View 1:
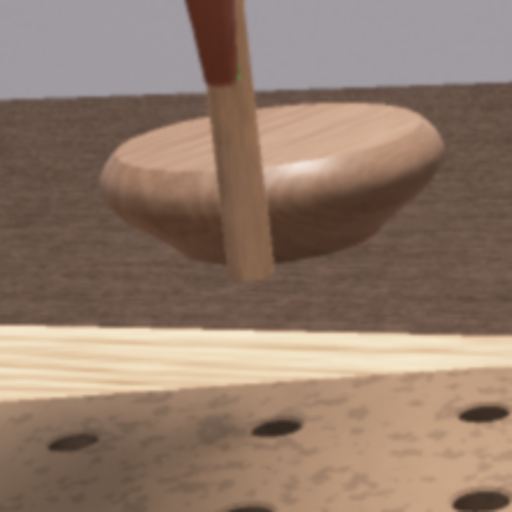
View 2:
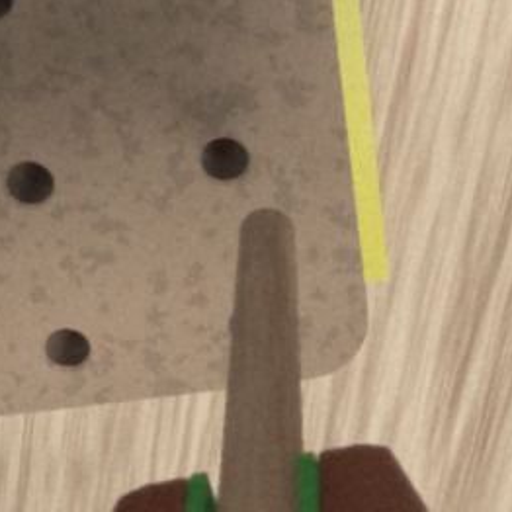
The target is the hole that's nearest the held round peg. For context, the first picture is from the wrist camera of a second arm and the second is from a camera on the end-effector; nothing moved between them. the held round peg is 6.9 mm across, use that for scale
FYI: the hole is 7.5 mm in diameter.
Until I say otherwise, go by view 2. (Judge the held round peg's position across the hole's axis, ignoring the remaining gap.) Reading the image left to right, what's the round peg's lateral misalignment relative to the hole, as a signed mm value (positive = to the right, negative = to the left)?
+6 mm
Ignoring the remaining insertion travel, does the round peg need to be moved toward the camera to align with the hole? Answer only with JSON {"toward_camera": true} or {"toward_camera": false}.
{"toward_camera": false}
